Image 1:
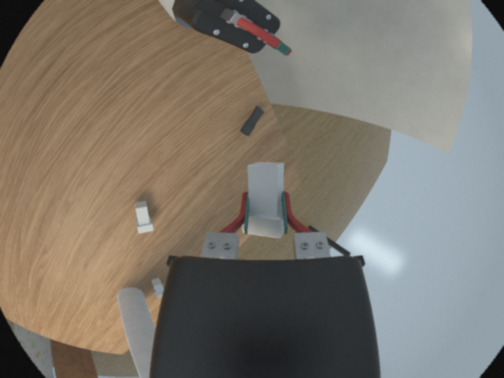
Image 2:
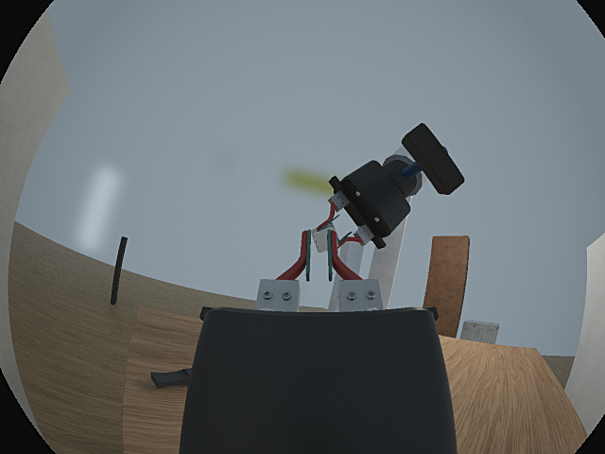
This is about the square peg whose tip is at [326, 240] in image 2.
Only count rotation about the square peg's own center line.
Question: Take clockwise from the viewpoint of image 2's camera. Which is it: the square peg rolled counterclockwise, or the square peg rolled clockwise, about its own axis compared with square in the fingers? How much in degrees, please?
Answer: Clockwise, 16.4°
